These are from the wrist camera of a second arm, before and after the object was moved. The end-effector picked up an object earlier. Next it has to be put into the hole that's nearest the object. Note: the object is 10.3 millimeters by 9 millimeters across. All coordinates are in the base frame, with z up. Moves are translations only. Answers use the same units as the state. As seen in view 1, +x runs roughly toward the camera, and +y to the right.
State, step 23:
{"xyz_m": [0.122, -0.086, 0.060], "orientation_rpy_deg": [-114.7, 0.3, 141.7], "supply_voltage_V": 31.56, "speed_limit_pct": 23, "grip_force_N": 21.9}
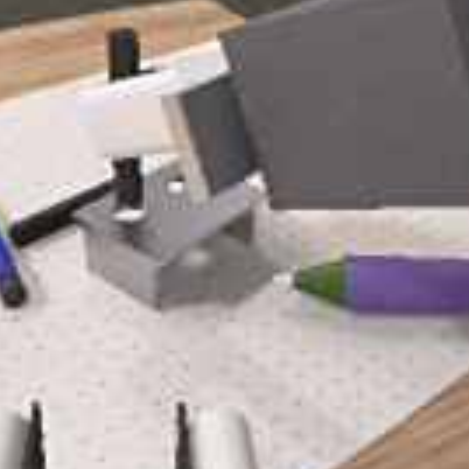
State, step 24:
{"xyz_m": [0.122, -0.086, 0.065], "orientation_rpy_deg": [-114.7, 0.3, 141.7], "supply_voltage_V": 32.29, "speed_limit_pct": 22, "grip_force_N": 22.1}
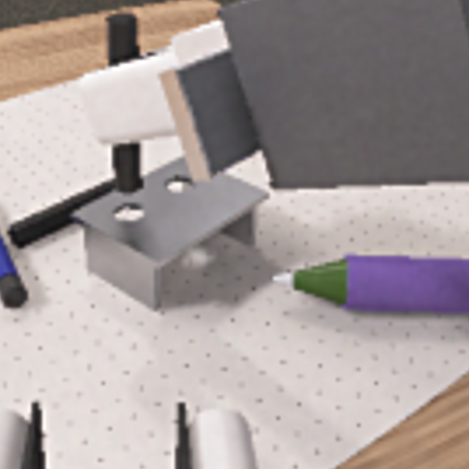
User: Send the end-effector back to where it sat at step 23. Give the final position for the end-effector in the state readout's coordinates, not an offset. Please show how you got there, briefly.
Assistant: Now at [0.122, -0.086, 0.065]
Move by [0.000, 0.000, -0.005]
x: 0.122 + 0.000 = 0.122
y: -0.086 + 0.000 = -0.086
z: 0.065 - 0.005 = 0.060
So: [0.122, -0.086, 0.060]
